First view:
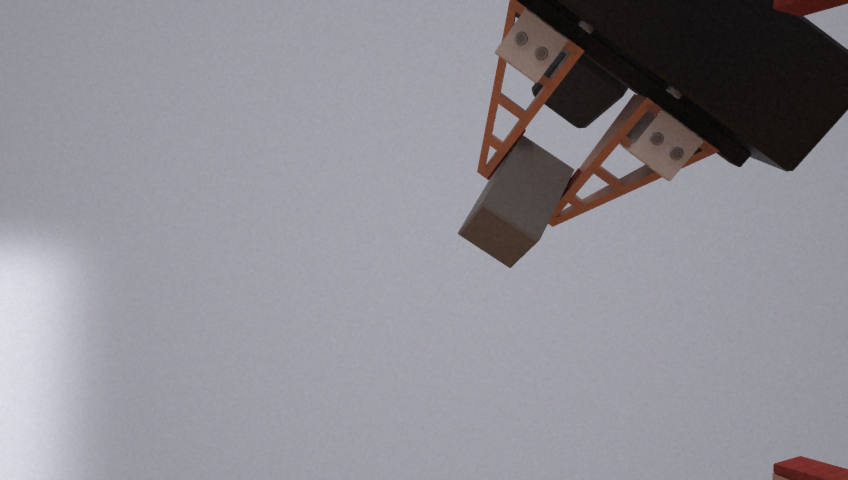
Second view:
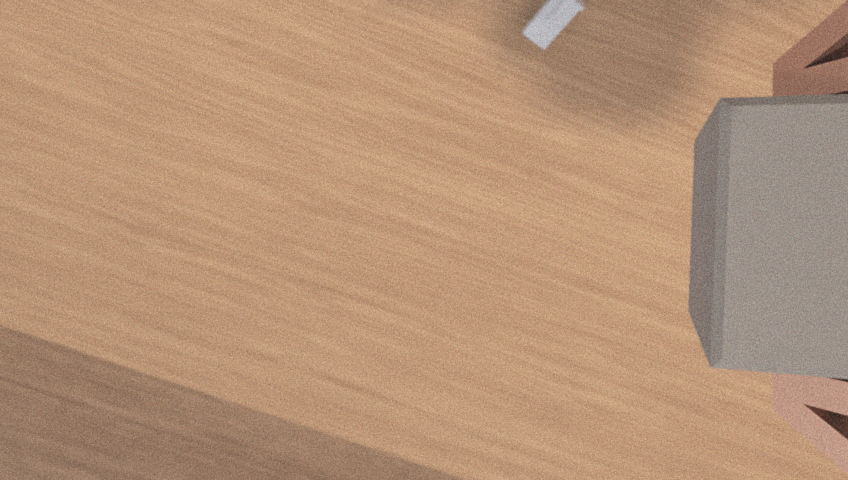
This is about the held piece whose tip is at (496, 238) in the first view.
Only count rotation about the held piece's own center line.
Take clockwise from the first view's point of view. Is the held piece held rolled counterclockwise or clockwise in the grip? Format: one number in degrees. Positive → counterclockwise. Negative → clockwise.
2

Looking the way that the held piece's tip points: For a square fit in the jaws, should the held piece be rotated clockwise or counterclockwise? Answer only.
counterclockwise

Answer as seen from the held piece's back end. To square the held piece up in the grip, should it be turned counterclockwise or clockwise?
counterclockwise

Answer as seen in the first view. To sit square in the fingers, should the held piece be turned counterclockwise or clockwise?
clockwise
